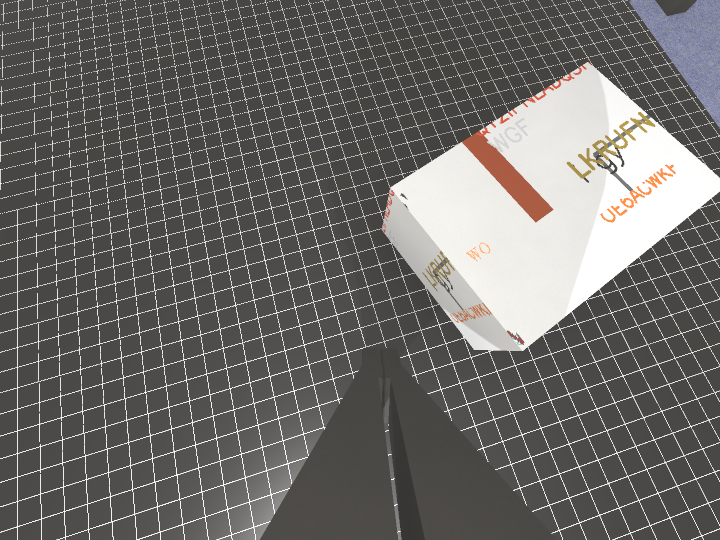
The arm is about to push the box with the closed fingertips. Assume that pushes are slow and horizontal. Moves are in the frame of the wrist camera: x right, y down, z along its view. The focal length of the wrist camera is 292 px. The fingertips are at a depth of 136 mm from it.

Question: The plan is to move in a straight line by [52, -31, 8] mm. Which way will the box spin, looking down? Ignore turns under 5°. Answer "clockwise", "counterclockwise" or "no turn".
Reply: counterclockwise

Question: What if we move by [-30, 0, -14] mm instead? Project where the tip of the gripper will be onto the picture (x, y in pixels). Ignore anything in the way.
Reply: [309, 378]

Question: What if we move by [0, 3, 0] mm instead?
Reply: [379, 374]
